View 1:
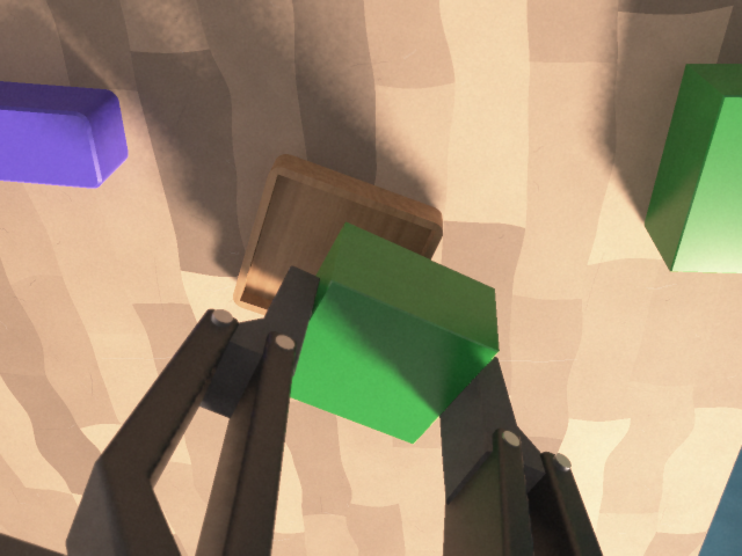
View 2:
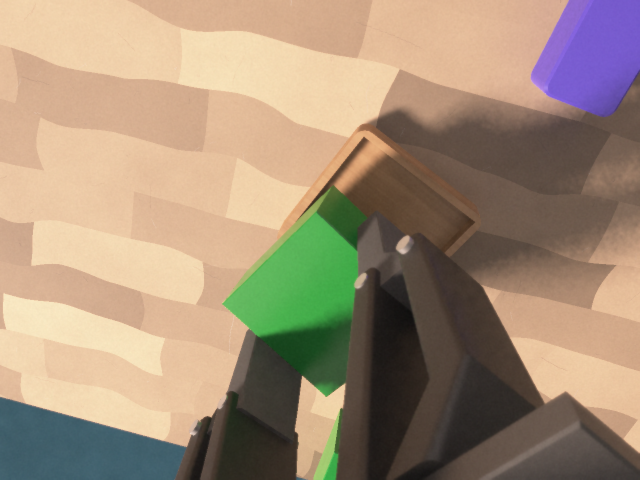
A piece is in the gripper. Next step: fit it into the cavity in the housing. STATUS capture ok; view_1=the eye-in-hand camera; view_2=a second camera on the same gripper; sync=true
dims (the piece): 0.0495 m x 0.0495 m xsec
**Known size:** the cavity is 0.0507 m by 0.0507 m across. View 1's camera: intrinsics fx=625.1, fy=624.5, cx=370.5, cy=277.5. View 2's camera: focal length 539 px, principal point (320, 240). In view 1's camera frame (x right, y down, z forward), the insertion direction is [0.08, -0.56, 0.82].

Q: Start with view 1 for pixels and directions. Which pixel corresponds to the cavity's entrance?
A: (332, 267)
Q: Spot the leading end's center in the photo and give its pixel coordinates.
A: (385, 308)
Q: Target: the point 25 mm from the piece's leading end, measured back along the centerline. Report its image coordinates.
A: (377, 367)
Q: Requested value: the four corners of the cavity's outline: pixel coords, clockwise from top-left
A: (277, 174), (435, 231), (378, 346), (239, 300)
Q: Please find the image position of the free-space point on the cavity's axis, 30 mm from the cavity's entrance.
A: (318, 325)
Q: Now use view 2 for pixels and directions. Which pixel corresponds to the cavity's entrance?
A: (375, 230)
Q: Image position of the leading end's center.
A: (337, 274)
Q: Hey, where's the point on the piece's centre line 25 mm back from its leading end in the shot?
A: (322, 308)
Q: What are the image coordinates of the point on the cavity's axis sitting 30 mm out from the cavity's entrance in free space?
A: (371, 270)
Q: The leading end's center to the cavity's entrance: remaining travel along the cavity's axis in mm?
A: 9.2 mm
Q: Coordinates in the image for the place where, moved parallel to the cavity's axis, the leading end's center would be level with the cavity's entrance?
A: (339, 262)
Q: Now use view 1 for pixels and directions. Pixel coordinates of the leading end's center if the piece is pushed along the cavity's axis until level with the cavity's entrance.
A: (387, 292)
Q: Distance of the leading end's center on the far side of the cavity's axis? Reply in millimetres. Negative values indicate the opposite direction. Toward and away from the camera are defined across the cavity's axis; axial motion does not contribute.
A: 5.9
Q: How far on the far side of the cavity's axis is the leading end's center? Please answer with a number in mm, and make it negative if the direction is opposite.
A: 5.9
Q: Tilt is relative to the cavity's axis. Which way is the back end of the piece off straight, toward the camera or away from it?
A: Away from the camera, by 5°.
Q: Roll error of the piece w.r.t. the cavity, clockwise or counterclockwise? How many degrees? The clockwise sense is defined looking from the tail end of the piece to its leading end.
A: clockwise, 6°
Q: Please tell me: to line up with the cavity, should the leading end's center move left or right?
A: left
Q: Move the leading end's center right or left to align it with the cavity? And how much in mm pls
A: left, 18.9 mm
